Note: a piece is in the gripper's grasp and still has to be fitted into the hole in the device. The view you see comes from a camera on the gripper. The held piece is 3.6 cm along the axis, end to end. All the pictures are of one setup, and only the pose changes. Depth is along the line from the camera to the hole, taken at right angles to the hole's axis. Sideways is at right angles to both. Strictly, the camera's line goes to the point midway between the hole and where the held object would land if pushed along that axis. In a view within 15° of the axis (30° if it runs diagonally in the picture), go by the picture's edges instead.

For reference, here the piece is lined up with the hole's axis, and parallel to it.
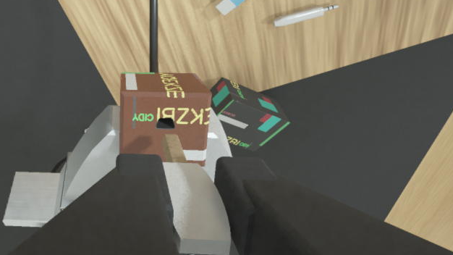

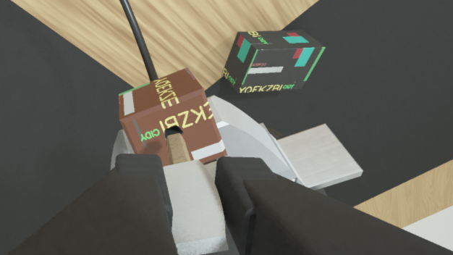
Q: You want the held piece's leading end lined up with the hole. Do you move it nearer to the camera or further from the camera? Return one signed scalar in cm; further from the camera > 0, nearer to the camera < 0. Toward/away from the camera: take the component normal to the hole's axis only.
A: 0.38
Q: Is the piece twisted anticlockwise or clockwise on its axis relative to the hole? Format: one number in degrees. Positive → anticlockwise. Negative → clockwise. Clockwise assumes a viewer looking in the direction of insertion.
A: -7
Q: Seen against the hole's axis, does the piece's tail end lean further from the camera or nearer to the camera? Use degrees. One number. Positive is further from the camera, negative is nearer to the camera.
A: -3
